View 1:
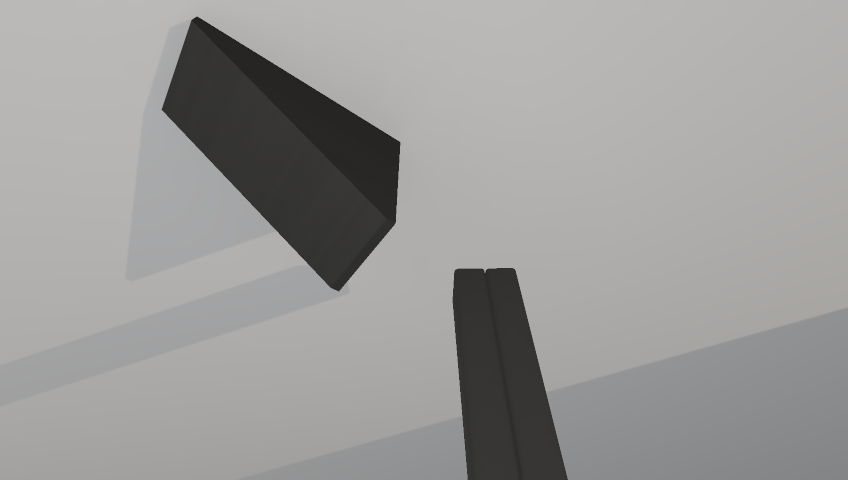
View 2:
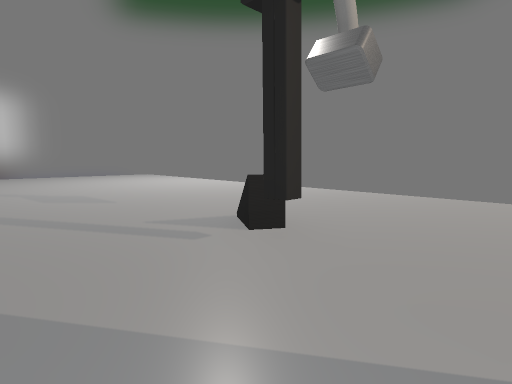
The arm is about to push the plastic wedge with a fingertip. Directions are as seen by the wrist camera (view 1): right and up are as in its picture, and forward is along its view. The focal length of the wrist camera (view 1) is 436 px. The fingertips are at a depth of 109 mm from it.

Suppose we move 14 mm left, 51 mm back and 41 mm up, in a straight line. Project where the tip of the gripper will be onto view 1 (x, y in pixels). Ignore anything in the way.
(433, 17)

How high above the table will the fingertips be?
35 mm

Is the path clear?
Yes
